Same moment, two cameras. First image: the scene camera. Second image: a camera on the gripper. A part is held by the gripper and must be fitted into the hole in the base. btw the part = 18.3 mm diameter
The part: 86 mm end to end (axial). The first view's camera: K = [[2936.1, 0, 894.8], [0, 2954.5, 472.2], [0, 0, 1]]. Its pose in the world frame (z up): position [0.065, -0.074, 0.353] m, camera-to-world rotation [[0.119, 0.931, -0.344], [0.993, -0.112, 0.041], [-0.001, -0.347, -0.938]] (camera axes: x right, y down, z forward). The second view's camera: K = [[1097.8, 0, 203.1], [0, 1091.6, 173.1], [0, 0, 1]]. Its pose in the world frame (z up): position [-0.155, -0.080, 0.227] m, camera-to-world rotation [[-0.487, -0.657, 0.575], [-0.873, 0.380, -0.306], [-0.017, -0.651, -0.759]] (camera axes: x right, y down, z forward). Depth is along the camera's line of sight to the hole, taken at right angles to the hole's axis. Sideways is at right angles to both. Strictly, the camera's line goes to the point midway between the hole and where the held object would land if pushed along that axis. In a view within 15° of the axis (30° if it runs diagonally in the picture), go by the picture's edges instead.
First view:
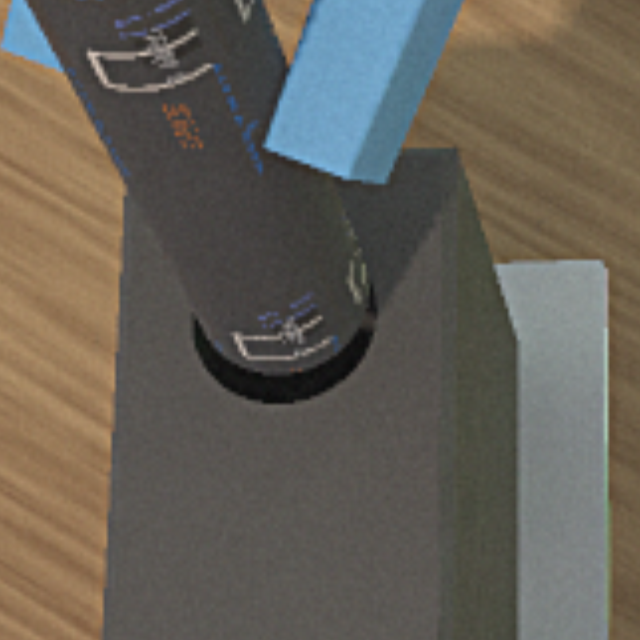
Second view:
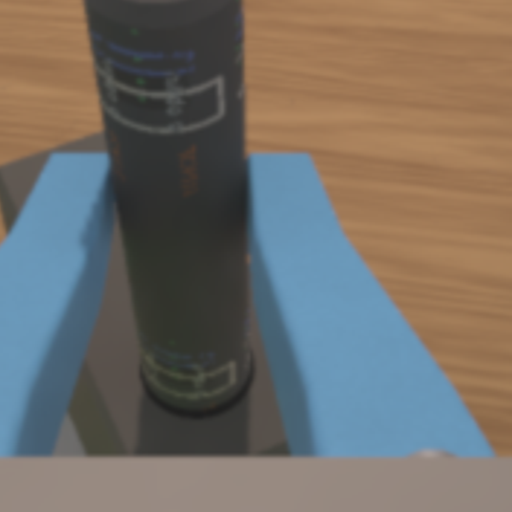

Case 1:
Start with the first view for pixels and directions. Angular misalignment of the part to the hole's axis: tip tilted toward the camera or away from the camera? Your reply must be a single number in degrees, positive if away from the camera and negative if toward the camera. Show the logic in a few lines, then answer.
Tip at (286, 300)
50 mm back along its center line: (189, 89)
If it were straight, that would be at (179, 79)
The difference has a component of 12.7 px toward the camera
At about 9.69 px/mm, that's 12.7 / 9.69 = 1.3 mm
Its tail end leans asin(1.3 / 50) = 1° that way, so its tip points away from the camera
So: 1
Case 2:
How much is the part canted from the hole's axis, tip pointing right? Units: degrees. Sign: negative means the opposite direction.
0
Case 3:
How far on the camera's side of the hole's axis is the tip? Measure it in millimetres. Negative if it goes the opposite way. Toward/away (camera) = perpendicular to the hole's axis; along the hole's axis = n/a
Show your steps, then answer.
The first view: tip at (286, 300), hole at (284, 317)
The second view: tip at (196, 366), hole at (197, 366)
Let g be the gap along the axis, d the offset away from the first view's camera, and s the offset to the right in the first view
s ≈ 1.0 mm
In the first view it looks 1.6 mm out along the axis: 0.44 g + 0.9 d = 1.6
In the second view it looks 0.0 mm out along the axis: 0.51 g - 0.58 d - 0.64 s = 0.0
Solving: g = 2.1 mm, d = 0.7 mm
So: -0.7
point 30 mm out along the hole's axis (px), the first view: (224, 196)
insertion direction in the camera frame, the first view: [0.00, 0.35, 0.94]
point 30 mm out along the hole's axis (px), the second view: (193, 264)
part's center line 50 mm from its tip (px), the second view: (179, 174)
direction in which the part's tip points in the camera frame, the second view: [0.04, 0.66, 0.75]
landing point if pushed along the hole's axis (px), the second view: (197, 373)
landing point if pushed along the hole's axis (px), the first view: (289, 308)
